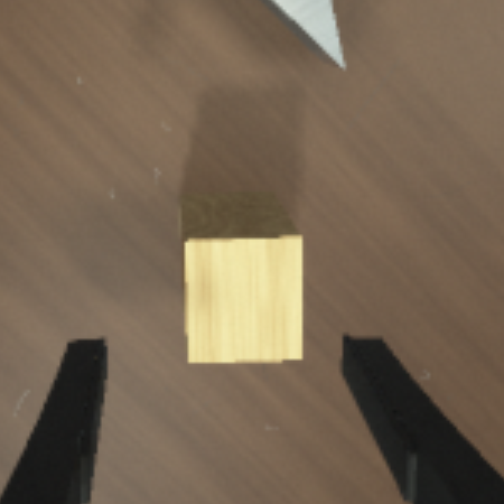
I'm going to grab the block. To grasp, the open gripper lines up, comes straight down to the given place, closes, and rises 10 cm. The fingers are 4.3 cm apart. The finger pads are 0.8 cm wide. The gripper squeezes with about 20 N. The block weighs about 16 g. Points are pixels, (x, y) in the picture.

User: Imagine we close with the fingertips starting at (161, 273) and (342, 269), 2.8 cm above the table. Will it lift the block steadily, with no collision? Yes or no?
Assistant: Yes
